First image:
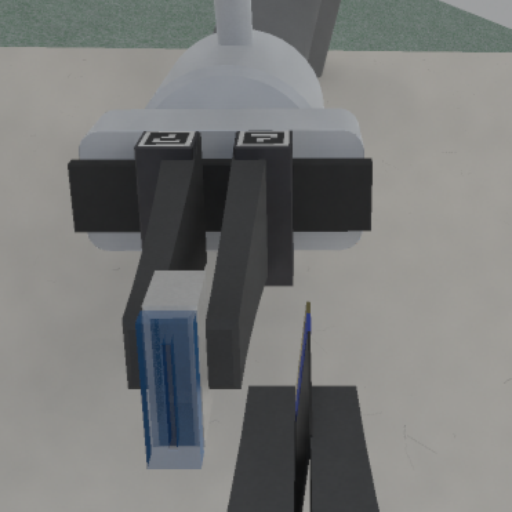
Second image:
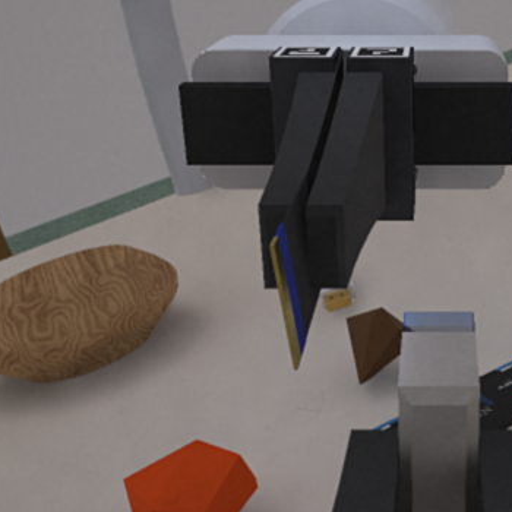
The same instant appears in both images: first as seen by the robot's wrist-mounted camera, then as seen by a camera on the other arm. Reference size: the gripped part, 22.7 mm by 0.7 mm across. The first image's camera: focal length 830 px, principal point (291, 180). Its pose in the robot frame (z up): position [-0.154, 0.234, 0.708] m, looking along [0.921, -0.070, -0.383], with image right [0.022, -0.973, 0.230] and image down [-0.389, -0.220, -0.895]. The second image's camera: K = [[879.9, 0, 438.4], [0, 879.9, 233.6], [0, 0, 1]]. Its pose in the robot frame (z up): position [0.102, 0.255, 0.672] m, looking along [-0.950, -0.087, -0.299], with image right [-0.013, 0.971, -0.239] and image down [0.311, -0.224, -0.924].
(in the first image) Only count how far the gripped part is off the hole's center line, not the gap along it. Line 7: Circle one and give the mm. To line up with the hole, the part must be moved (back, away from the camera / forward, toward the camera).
Back, away from the camera, 17 mm

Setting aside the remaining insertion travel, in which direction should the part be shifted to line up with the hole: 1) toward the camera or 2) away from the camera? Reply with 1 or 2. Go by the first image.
2

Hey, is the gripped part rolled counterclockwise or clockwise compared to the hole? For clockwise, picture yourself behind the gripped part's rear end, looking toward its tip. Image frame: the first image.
Clockwise

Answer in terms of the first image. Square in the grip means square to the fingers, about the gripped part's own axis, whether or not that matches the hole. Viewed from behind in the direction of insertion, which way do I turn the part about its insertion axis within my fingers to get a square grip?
Anticlockwise

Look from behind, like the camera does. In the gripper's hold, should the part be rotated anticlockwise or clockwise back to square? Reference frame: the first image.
It should be rotated anticlockwise by 6 degrees.

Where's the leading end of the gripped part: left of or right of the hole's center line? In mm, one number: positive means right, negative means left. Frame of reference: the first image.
23

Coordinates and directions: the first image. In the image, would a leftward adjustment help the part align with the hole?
Yes
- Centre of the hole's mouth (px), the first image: (169, 398)
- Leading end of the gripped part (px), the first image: (301, 358)
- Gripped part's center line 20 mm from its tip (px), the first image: (301, 428)
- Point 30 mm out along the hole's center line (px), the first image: (141, 510)
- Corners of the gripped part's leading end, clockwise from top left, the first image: (306, 302), (310, 303), (296, 410), (292, 410)
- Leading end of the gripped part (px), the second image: (284, 309)
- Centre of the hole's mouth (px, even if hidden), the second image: (438, 402)
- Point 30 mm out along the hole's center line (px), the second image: (438, 318)
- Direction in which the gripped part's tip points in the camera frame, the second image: [0.00, 0.36, -0.93]
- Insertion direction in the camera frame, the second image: [0.00, 0.36, -0.93]
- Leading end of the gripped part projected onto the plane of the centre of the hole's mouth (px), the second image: (276, 329)
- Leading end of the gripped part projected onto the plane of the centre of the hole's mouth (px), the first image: (301, 337)
